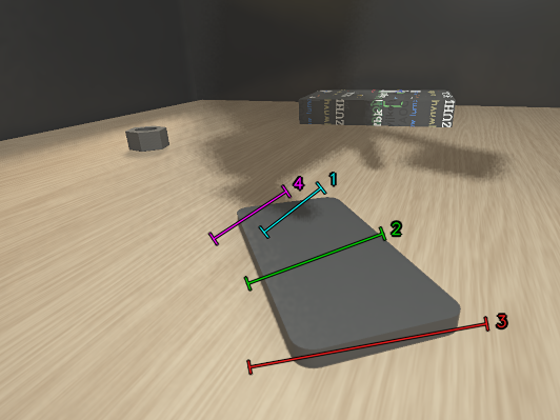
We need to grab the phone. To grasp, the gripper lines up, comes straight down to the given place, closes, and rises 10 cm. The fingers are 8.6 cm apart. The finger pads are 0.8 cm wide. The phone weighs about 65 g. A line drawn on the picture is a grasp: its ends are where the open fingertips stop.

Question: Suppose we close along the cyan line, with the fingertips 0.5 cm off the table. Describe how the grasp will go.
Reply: A finger hits the phone on the way in.
